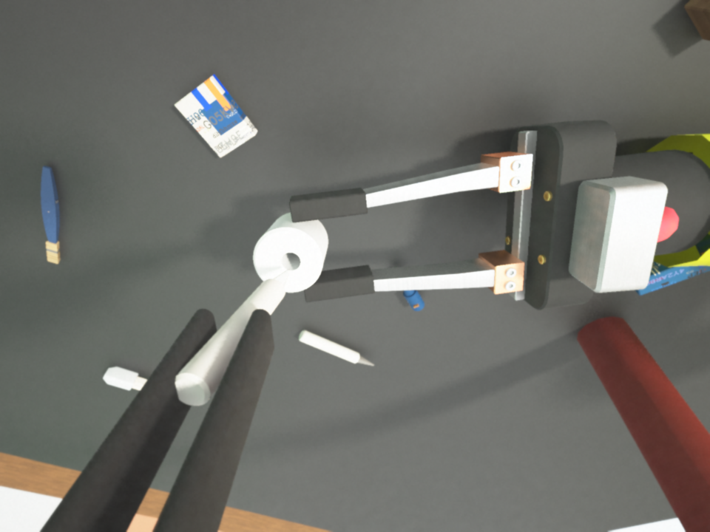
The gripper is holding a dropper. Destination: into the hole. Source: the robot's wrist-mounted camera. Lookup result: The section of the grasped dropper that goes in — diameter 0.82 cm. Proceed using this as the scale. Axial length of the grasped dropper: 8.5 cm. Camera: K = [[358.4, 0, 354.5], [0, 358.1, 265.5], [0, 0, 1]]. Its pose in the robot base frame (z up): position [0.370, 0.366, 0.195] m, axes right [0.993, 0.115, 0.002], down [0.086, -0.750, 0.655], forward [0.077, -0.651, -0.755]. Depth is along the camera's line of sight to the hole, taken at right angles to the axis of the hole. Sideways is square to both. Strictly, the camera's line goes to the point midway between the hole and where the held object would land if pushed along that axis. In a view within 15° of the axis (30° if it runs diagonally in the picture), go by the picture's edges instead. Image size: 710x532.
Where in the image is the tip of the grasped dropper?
[288, 270]
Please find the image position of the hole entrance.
[290, 261]
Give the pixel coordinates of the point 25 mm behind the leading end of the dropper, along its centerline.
[270, 293]
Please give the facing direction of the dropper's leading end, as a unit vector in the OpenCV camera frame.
[0.14, -0.36, 0.92]
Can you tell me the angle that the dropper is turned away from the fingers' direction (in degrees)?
9°
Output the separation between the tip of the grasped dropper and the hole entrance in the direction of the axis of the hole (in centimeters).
0.79 cm
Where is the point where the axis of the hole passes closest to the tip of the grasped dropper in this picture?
[288, 267]
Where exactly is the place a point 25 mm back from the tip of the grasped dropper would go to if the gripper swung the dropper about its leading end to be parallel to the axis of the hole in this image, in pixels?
[277, 293]
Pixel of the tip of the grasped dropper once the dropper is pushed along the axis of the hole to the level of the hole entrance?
[291, 264]
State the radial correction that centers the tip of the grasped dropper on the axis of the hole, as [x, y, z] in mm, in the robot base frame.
[-0.5, 1.4, -0.5]
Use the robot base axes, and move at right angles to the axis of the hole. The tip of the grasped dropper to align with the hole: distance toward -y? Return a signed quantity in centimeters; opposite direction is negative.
-0.14
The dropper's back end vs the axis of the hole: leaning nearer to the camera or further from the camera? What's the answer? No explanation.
Further
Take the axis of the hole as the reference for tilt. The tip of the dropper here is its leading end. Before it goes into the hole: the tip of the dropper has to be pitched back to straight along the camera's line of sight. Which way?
Away from the lens
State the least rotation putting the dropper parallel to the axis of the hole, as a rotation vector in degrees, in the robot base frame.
[-1, 7, -2]
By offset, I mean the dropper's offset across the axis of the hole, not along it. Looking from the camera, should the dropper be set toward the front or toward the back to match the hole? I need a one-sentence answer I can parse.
It should be set toward the front.
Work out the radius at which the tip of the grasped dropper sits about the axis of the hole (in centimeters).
0.16 cm
